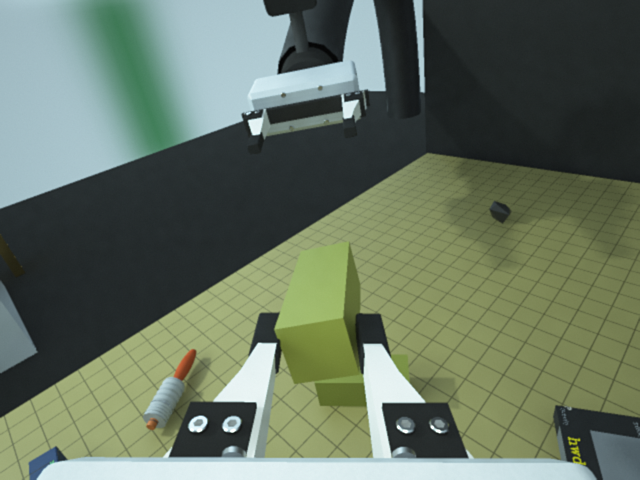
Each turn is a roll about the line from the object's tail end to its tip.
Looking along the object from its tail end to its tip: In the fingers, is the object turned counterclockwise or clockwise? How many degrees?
counterclockwise, 15°
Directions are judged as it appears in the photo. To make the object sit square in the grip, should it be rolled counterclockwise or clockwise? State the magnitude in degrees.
clockwise, 15°
